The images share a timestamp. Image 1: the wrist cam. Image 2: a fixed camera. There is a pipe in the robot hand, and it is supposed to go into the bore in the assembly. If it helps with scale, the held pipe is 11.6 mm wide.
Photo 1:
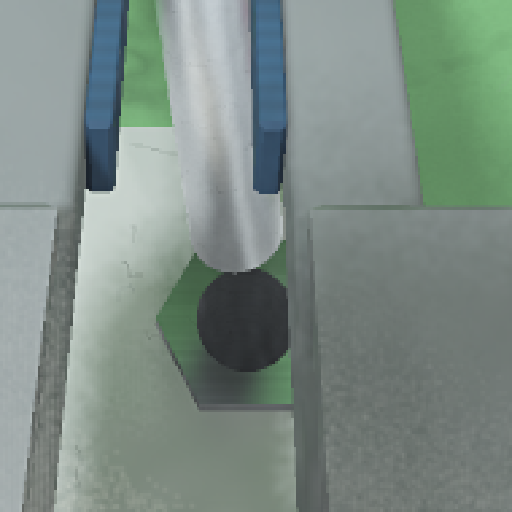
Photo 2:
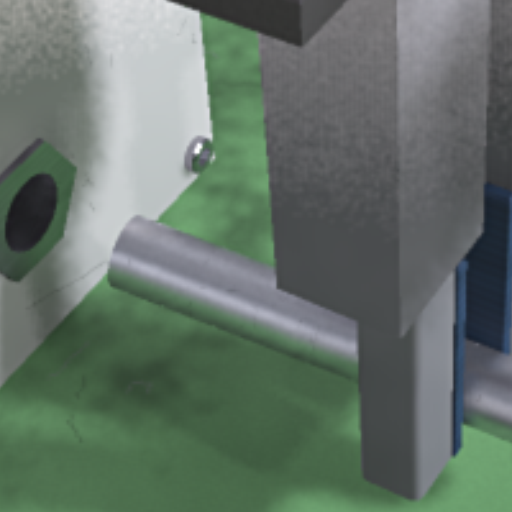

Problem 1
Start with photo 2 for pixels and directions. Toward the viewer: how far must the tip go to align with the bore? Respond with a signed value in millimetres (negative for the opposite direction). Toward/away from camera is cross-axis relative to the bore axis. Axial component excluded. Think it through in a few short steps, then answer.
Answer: Photo 2: tip at [125, 251], bore at [31, 213]
Photo 1: tip at [236, 228], bore at [246, 318]
Let g be the gap along the axis, d the offset away from photo 2's camera, and s the offset downward in photo 2
s ≈ -0.2 mm
In photo 2 it looks 15.2 mm out along the axis: 0.85 g + 0.52 d = 15.2
In photo 1 it looks -2.0 mm across the axis (right is positive): -0.69 d + 0.73 s = -2.0
Solving: g = 16.2 mm, d = 2.7 mm
So: 2.7

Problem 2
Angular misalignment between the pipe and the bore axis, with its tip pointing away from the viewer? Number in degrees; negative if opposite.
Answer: -10
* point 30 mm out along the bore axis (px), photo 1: [257, 176]
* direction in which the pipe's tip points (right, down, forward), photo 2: [-0.91, -0.34, 0.25]
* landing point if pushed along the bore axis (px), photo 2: [40, 215]
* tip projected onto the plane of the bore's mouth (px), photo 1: [232, 301]
